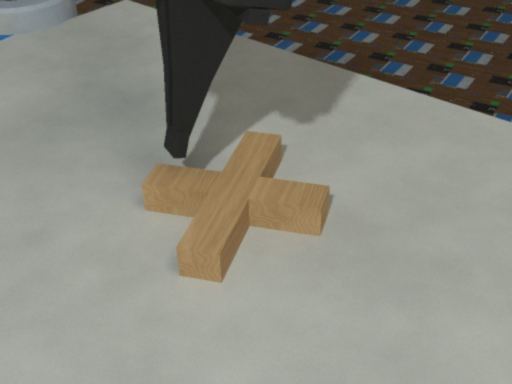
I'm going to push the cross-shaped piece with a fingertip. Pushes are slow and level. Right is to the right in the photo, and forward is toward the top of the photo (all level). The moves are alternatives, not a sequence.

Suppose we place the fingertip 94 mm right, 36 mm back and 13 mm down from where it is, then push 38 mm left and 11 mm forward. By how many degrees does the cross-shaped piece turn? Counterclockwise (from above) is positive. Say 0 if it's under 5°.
0

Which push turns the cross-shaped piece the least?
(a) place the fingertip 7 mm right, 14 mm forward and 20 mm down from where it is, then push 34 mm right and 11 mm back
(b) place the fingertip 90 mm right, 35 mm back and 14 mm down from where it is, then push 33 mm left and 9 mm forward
(b)

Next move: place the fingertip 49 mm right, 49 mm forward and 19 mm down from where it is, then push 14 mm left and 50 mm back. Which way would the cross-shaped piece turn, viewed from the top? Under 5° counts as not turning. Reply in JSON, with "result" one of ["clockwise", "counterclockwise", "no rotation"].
{"result": "no rotation"}

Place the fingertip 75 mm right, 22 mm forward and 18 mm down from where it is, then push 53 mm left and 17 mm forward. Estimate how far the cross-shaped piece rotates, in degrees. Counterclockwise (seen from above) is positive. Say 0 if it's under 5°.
29

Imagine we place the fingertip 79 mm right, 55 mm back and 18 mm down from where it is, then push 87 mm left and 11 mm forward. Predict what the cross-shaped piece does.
It slides, and turns clockwise by about 40° (seen from above).

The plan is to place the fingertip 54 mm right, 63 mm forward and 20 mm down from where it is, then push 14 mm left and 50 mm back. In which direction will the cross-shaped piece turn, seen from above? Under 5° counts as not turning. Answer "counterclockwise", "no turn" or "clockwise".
no turn
